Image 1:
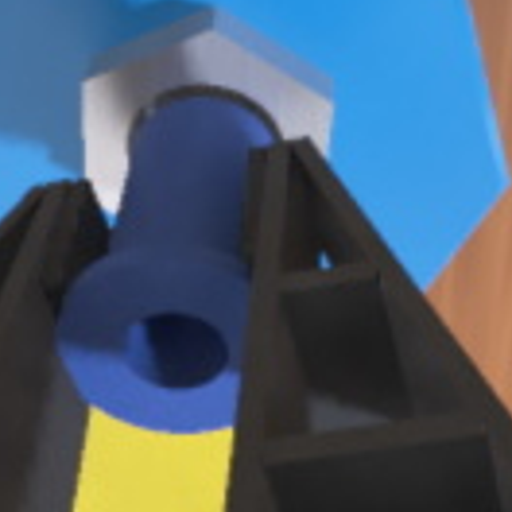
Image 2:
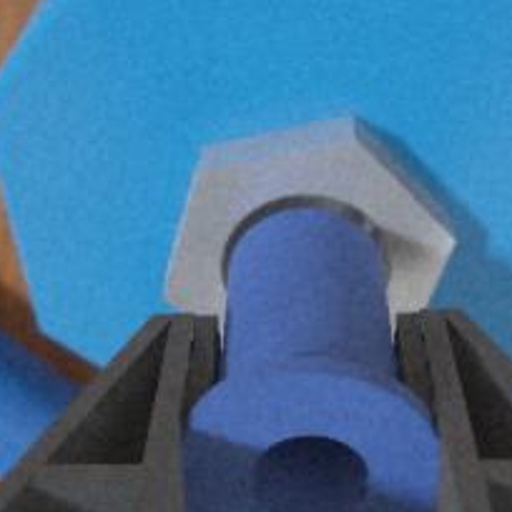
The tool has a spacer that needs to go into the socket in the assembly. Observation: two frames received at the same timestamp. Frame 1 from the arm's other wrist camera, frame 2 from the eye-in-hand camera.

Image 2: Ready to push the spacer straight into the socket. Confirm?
Yes. It's lined up and straight, so guide it straight in.
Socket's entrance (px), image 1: (206, 152)
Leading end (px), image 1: (205, 158)
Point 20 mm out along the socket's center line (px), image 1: (185, 284)
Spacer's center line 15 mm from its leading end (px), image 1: (190, 255)
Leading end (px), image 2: (306, 276)
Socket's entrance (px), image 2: (306, 269)
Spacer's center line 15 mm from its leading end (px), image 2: (308, 376)
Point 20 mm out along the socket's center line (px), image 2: (308, 407)
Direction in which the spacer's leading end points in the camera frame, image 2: [0.02, -0.57, 0.82]
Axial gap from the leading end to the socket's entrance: 1.1 mm
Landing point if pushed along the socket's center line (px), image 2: (306, 269)
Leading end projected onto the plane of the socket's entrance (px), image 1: (206, 152)
